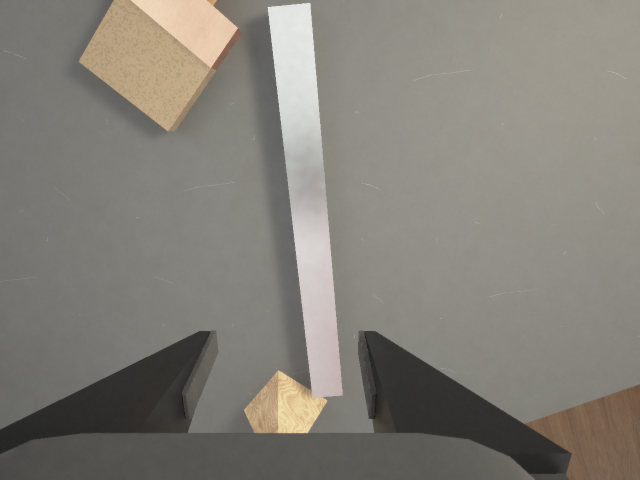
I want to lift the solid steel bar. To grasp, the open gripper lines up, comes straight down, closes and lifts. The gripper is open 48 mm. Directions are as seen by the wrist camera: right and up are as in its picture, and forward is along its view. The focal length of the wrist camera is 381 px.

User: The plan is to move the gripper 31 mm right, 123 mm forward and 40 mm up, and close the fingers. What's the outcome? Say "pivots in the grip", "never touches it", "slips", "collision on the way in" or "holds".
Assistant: collision on the way in

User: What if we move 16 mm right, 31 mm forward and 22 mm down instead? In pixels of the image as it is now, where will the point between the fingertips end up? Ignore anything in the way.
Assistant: (333, 373)

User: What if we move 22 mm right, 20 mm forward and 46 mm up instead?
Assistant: (347, 211)
